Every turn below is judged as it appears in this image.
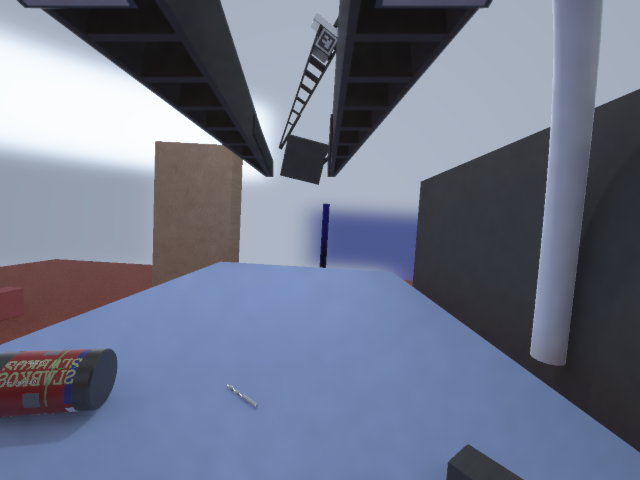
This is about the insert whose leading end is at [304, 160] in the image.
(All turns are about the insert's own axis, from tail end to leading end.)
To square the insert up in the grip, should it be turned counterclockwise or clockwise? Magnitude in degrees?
18 degrees clockwise
